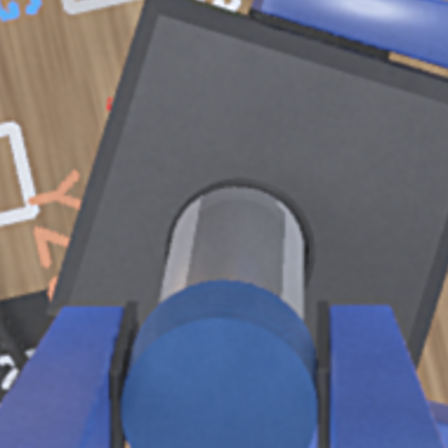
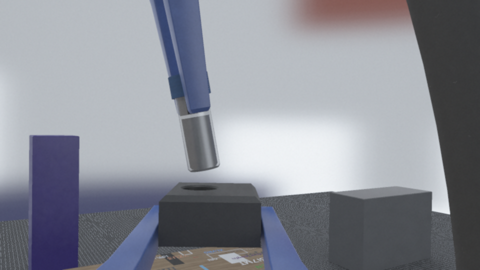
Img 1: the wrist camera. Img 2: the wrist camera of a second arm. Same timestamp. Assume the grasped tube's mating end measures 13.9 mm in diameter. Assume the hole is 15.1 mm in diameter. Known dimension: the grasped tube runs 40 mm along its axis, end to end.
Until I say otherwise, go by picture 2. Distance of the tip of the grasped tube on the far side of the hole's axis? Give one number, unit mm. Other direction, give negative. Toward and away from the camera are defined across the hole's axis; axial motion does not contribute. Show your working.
Leading end at (204, 168), hole at (199, 187)
Gap along the axis ≈ 7.9 mm
Pushed straight in, it lands at (204, 187)
Its miss has a component of 0.2 px further from the camera
Scale that way ≈ 0.33 px/mm
Offset = 0.2 / 0.33 = 0.6 mm
=> 0.6
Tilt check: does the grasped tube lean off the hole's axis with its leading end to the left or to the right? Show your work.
Leading end at (204, 168)
20 mm back along its center line: (196, 122)
If it were straight, that would be at (205, 122)
The difference has a component of 9.0 px to the left
At about 2.36 px/mm, that's 9.0 / 2.36 = 3.8 mm
Its back end leans asin(3.8 / 20) = 11° that way, so its leading end points to the right
=> Right
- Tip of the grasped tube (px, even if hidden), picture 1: (237, 246)
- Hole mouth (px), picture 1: (240, 252)
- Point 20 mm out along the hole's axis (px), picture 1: (234, 284)
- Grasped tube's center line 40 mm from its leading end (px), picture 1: (219, 409)
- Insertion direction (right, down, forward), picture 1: [-0.02, 0.00, 1.00]
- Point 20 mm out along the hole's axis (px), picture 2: (200, 140)
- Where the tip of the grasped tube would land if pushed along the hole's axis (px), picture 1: (240, 235)
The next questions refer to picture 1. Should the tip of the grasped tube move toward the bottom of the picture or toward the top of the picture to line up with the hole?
Down
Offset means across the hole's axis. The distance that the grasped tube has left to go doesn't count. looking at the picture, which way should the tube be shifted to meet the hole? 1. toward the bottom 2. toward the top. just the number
1
